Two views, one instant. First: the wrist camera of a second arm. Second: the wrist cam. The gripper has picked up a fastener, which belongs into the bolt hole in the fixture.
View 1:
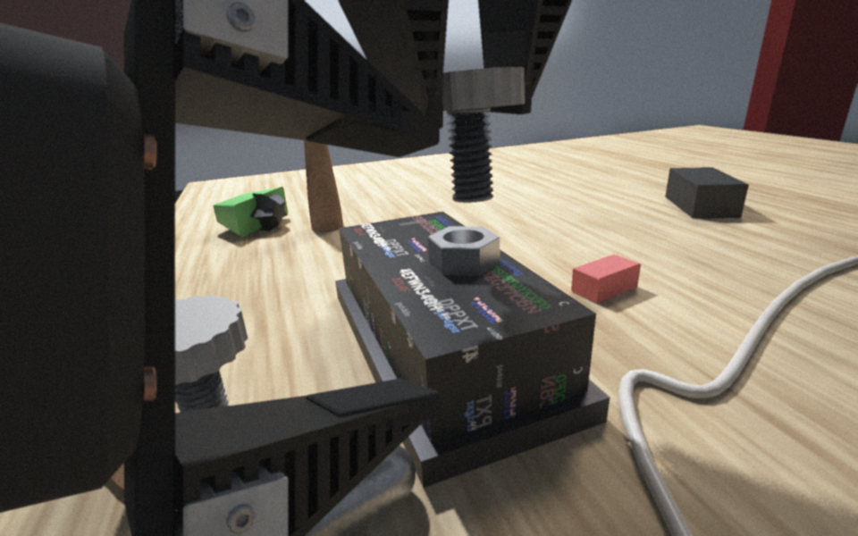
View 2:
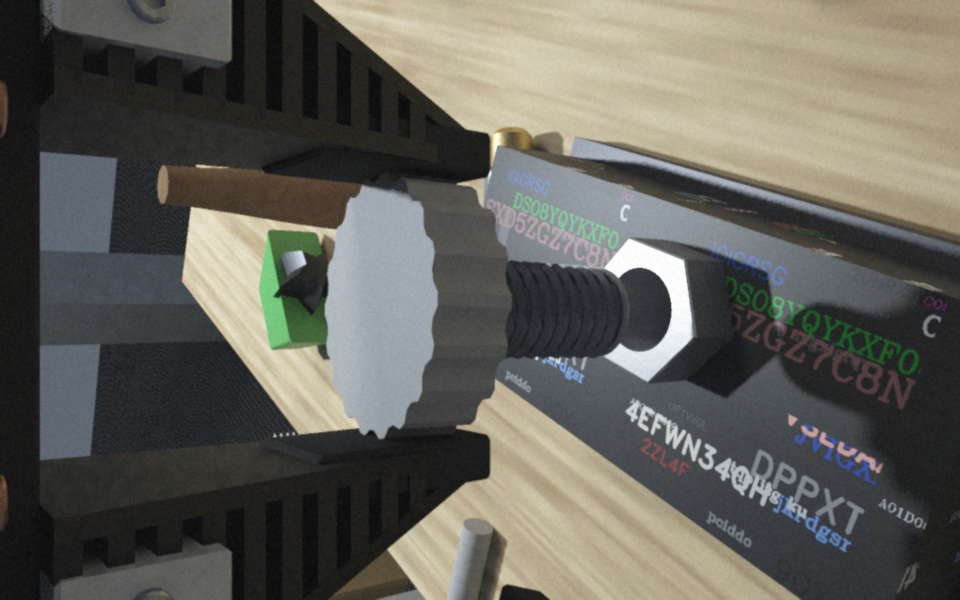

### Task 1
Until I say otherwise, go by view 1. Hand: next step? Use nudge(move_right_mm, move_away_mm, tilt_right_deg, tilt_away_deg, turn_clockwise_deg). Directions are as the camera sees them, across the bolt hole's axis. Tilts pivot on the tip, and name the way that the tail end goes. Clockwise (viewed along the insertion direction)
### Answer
nudge(-3.8, 4.3, 2, -5, 0)

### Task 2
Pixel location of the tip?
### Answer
(472, 198)

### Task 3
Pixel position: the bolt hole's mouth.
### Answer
(463, 236)

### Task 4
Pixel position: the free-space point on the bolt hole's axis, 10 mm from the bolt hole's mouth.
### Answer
(462, 211)

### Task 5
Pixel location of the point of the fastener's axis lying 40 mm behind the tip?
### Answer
(466, 82)

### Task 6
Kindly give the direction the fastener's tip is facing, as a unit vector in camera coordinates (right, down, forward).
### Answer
[0.08, 0.94, 0.33]

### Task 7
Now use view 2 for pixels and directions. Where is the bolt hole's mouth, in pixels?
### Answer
(638, 309)

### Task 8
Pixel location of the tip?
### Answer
(600, 312)

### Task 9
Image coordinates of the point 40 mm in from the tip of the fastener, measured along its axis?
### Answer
(391, 305)

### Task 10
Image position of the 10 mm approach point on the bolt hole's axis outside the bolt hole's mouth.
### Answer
(601, 309)

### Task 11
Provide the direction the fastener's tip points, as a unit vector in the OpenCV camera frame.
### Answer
[0.85, 0.03, 0.52]

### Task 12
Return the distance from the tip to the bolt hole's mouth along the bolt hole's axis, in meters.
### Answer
0.016 m

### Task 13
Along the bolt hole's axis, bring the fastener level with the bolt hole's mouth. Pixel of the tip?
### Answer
(662, 311)

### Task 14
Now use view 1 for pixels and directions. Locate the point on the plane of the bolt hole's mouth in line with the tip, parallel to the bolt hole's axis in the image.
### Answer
(473, 240)

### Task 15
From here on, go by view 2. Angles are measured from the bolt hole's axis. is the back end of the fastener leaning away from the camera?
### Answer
yes
